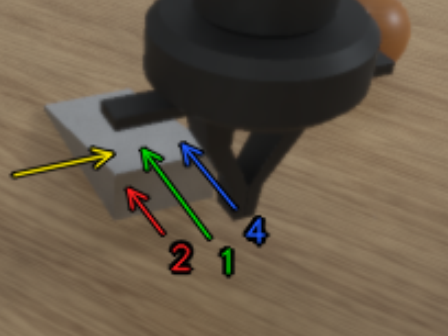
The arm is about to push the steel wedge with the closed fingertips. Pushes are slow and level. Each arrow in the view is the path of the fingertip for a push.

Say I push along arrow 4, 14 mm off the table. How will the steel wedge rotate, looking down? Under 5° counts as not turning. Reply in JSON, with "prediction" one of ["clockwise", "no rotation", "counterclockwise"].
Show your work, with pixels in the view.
The push goes from (235, 208) to (183, 145).
In the view, it goes mostly up.
The center of mass is at (133, 149). Projected to the push's height, it's at (133, 140).
The push's line passes right of the center of mass.
Pushing up, right of the center of mass, turns it counterclockwise.
Answer: {"prediction": "counterclockwise"}
